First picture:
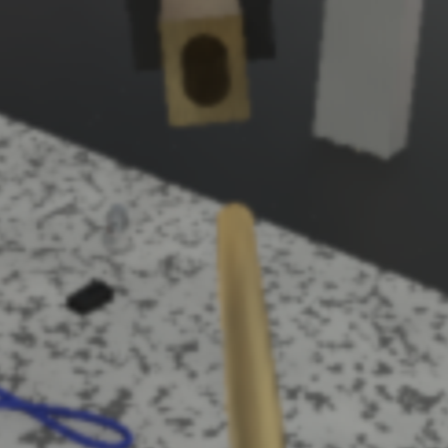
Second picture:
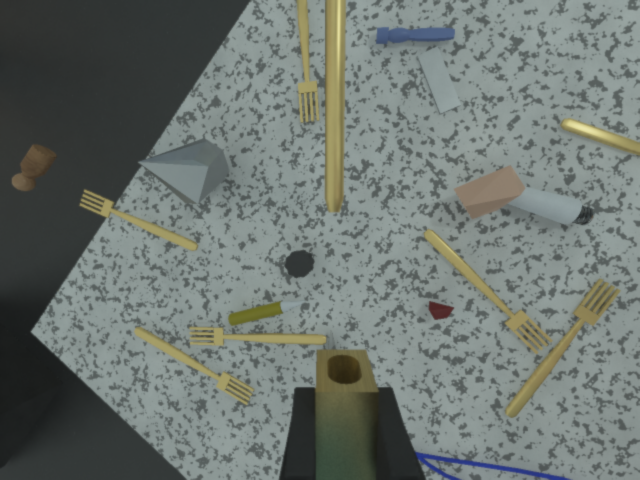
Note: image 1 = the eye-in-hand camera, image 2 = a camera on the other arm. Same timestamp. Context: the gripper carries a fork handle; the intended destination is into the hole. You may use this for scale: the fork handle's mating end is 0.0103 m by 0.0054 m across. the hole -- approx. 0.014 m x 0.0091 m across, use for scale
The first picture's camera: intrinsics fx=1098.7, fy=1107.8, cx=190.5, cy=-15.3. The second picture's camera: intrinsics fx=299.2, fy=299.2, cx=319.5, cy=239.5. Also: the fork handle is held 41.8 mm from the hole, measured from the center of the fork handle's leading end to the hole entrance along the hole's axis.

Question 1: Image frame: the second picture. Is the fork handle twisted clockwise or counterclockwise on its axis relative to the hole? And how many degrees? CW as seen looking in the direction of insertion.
5 deg clockwise
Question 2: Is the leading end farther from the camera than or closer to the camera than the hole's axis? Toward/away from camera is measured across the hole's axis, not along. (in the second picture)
Farther
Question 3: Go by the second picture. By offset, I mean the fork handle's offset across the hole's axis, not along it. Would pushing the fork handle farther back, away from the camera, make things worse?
Yes
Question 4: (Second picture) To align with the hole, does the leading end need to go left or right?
Right
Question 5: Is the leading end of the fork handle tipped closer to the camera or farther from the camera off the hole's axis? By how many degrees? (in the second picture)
0 deg
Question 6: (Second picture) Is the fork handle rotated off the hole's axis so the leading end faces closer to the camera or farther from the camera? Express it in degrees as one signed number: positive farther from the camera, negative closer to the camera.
0
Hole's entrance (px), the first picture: (205, 70)
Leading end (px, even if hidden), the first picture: (233, 227)
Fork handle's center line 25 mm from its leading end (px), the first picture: (241, 302)
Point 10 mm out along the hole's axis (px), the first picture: (206, 84)
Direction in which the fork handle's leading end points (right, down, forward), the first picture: [0.00, -0.17, 0.99]
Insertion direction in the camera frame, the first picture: [0.00, -0.17, 0.99]
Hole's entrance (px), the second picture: (343, 368)
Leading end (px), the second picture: (334, 212)
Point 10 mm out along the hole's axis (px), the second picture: (344, 333)
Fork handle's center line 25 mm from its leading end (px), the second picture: (334, 124)
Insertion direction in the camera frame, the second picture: [0.00, 0.99, 0.15]
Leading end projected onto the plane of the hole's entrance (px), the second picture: (333, 343)
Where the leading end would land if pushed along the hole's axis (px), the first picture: (224, 140)
